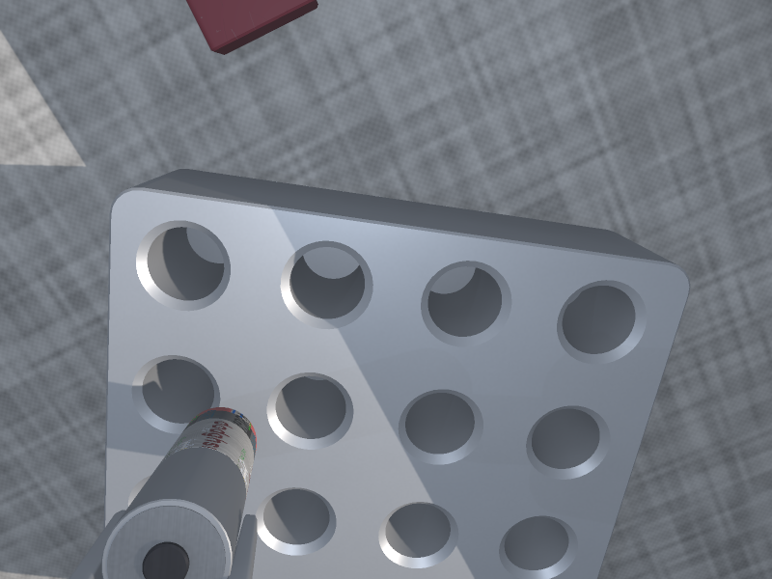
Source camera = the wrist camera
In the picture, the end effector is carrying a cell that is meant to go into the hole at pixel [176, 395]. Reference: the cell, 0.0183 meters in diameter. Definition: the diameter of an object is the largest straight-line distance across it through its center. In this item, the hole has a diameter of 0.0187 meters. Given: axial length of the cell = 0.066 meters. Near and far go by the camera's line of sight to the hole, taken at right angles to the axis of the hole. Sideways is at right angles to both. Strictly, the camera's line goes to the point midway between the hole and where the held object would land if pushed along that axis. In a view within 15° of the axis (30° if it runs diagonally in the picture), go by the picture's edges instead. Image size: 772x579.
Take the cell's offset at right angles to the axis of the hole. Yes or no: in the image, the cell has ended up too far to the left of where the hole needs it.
No
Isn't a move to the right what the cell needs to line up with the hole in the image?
No
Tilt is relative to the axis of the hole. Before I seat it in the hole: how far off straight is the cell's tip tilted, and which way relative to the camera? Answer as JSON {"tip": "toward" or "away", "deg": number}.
{"tip": "away", "deg": 18}
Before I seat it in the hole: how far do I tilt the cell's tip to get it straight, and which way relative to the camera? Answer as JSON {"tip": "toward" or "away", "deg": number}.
{"tip": "toward", "deg": 18}
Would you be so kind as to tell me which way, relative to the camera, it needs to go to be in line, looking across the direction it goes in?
Toward the camera
